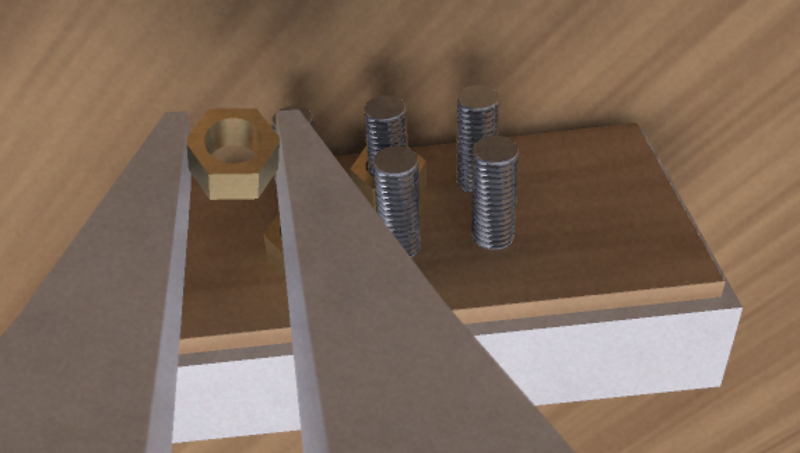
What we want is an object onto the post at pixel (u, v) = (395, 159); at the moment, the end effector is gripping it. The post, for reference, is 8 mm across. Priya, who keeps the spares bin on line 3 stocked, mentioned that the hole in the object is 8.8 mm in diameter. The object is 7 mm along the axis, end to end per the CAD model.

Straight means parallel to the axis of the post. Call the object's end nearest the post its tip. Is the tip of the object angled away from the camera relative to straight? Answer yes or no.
yes
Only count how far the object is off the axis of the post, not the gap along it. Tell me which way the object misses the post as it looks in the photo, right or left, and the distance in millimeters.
Left, 26.6 millimeters
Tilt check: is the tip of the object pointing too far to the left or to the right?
left
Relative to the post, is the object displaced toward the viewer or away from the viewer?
Toward the viewer
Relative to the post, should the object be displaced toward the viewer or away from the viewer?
Away from the viewer
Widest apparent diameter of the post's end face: 45 px
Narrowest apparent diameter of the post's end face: 29 px
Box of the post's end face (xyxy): [373, 145, 418, 174]
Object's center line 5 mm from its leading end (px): (233, 147)
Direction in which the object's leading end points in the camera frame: [-0.05, 0.63, 0.77]
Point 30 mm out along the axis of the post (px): (387, 8)
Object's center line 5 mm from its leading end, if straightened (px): (228, 142)
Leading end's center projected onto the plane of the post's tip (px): (242, 211)
